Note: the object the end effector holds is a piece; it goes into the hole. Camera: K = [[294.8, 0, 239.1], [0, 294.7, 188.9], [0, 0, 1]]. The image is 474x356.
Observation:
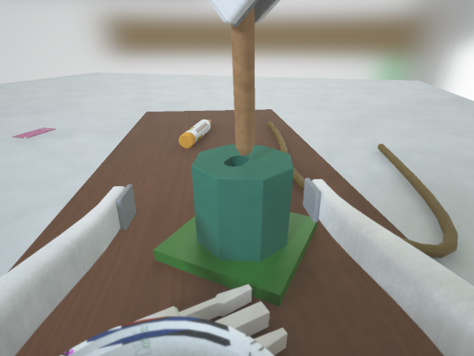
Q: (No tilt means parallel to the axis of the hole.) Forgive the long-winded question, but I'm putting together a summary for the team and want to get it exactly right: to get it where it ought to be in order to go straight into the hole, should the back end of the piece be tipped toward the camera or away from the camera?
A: Away

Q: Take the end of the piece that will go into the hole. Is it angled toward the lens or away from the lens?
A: Away from the lens

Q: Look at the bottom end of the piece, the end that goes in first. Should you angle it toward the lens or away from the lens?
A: toward

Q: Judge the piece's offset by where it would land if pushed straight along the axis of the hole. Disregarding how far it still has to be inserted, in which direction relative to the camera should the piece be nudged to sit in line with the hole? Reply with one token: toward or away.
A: away

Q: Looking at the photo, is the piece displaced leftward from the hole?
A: No

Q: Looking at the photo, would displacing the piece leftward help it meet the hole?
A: Yes

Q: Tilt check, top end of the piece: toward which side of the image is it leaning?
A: Left
